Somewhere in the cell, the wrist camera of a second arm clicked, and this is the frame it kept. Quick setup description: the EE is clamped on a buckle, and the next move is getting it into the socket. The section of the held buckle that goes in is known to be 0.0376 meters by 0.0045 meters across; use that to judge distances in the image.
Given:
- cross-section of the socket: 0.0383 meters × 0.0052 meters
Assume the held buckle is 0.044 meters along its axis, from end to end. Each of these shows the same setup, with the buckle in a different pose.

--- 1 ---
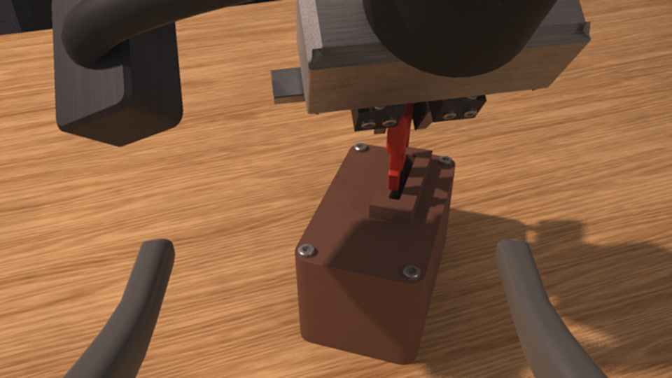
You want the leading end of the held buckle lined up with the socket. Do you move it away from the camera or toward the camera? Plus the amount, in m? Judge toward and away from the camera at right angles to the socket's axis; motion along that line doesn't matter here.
Toward, 0.0016 m
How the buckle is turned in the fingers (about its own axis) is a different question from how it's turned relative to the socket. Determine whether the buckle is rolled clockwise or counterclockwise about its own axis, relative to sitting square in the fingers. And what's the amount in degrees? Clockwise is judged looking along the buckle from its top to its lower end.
Clockwise, 23°
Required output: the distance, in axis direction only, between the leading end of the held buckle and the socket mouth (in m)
0.0048 m

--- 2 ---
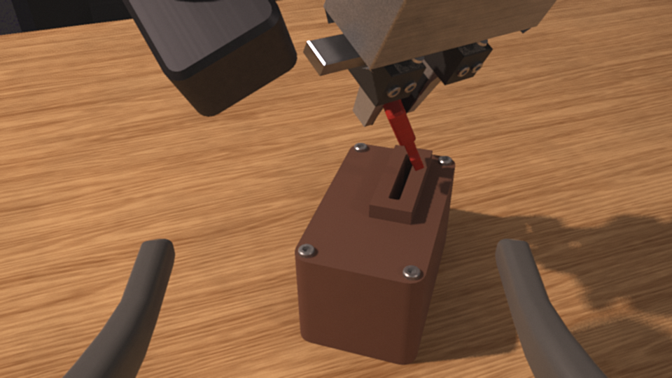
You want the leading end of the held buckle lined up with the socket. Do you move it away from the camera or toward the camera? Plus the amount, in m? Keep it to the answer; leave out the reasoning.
Toward, 0.0100 m
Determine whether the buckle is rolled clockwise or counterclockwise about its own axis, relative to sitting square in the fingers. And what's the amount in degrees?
Clockwise, 27°
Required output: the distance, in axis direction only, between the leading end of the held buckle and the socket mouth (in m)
0.0122 m

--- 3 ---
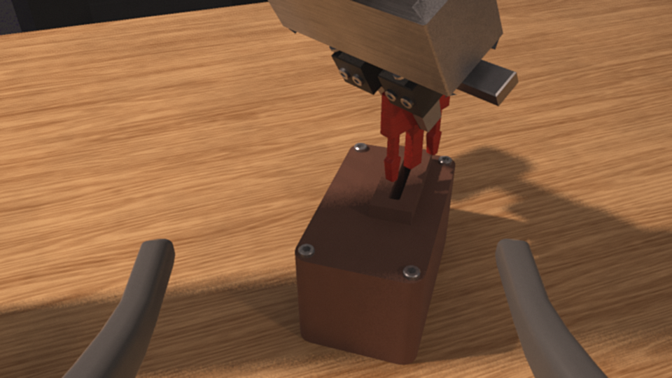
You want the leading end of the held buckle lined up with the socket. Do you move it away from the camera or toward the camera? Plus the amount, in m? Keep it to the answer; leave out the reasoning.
Away, 0.0006 m
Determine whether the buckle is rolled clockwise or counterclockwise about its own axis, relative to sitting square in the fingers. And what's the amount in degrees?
Counterclockwise, 3°
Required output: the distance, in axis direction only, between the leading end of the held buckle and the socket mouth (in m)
0.0068 m

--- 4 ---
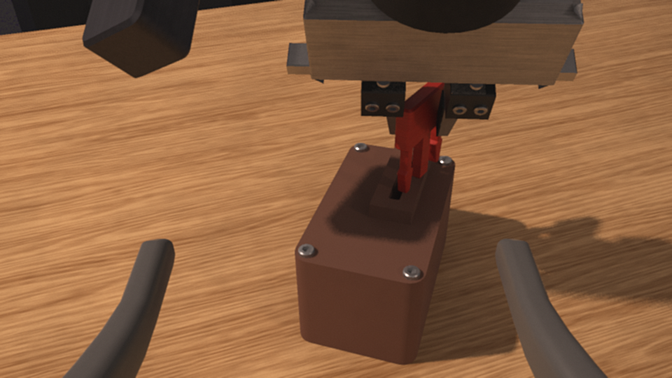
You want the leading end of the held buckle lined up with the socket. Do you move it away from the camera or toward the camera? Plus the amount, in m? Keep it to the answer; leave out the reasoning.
Toward, 0.0022 m
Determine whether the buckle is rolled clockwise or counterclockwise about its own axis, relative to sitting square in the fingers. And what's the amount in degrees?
Clockwise, 30°
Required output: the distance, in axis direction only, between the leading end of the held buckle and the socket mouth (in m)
0.0002 m

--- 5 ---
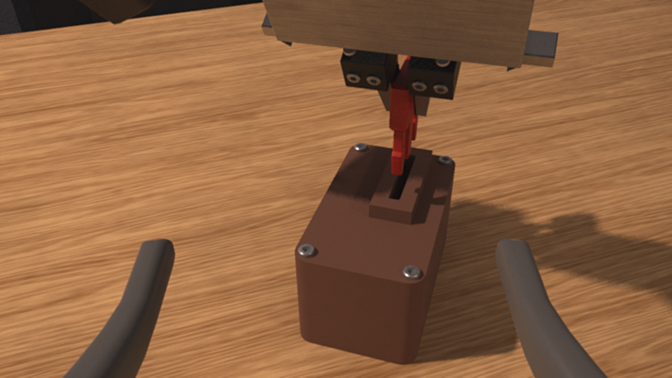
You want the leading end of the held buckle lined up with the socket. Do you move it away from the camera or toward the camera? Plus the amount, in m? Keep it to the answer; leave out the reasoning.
0.0000 m
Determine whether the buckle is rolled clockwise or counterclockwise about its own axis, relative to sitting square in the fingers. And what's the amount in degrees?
0°
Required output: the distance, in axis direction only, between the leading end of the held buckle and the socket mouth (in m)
0.0119 m

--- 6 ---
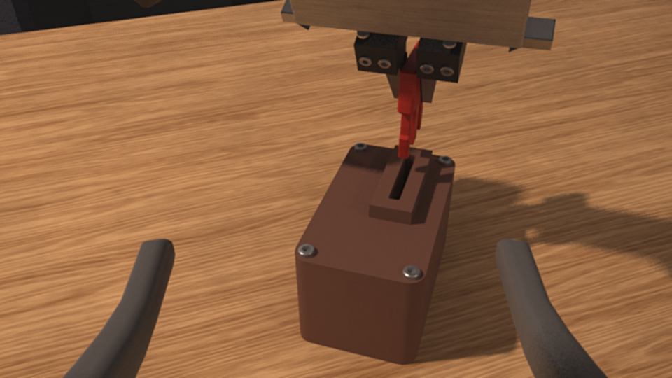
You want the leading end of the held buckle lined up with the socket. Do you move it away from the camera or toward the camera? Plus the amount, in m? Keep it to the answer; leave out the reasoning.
Toward, 0.0177 m
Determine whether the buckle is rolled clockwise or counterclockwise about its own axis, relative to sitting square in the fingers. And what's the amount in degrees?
0°
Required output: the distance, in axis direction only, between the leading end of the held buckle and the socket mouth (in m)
0.0084 m

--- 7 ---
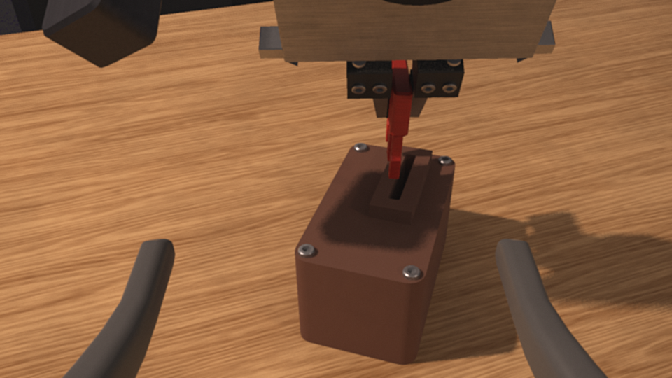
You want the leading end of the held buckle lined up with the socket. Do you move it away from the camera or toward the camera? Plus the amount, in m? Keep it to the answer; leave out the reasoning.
Toward, 0.0010 m
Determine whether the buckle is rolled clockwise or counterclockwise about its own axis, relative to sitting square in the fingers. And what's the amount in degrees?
0°
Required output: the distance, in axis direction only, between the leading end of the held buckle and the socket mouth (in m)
0.0093 m

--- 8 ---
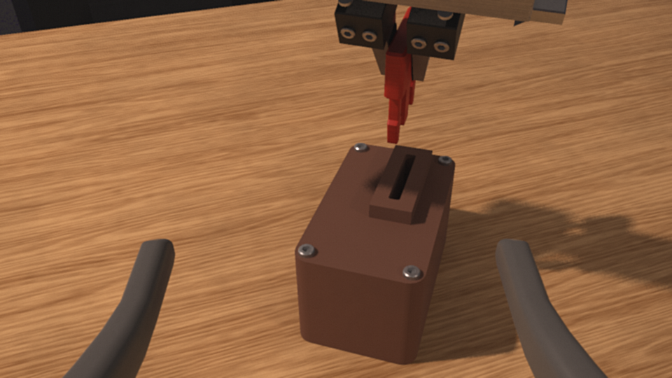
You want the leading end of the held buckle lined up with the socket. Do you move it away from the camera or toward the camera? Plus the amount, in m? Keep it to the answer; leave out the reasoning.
Away, 0.0021 m
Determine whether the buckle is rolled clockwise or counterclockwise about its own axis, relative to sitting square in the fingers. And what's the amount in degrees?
0°
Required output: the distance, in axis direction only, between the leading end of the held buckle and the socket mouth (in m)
0.0308 m
